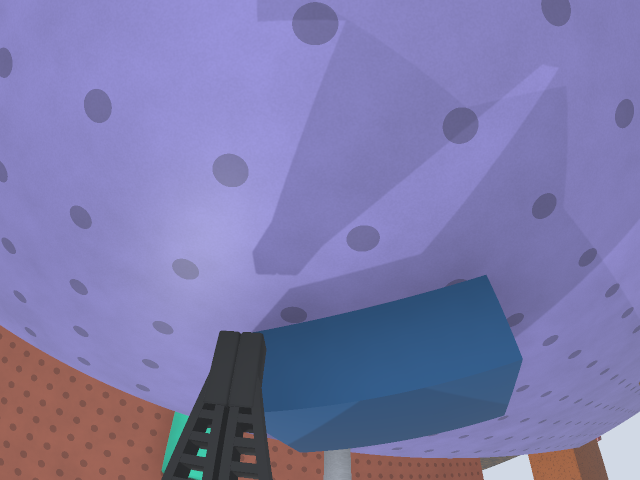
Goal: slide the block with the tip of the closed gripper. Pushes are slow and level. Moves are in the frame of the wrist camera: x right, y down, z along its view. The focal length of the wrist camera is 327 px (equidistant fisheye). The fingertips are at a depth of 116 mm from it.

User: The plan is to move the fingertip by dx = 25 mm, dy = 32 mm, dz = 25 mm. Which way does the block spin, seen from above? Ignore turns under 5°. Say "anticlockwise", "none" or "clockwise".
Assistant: anticlockwise

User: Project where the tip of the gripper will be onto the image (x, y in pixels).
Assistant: (311, 389)
